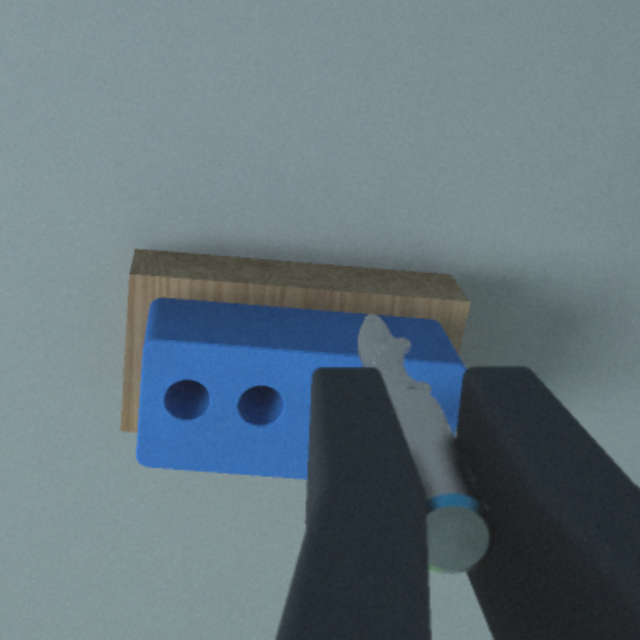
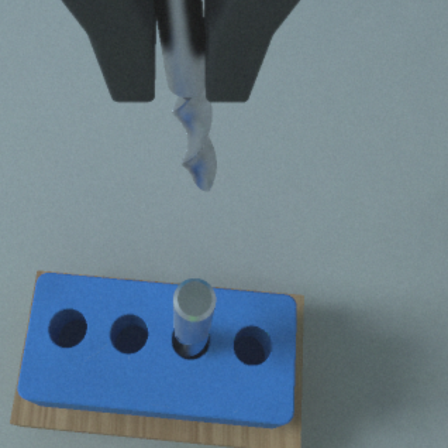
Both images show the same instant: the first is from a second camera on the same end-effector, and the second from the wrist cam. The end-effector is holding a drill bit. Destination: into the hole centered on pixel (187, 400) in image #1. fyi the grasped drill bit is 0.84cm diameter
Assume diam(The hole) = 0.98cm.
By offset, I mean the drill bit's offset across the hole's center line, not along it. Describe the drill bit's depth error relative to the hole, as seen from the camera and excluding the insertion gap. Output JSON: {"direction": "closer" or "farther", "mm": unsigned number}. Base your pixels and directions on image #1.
{"direction": "closer", "mm": 24.3}

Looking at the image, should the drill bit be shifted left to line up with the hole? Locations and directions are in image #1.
Yes

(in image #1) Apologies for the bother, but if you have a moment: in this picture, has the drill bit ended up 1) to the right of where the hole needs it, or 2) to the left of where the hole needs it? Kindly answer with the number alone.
1

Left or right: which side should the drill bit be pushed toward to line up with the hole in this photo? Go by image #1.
left

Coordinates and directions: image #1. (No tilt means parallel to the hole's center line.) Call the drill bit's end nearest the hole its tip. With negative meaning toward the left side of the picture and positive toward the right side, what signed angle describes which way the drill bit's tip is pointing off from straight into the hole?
+3.6°

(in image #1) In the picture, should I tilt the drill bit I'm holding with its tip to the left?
Yes

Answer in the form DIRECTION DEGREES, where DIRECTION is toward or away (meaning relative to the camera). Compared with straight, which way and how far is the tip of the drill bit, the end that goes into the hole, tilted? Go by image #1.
away 9.8

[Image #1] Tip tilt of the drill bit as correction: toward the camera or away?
As correction, the tip should be tilted 9.8° toward the camera.
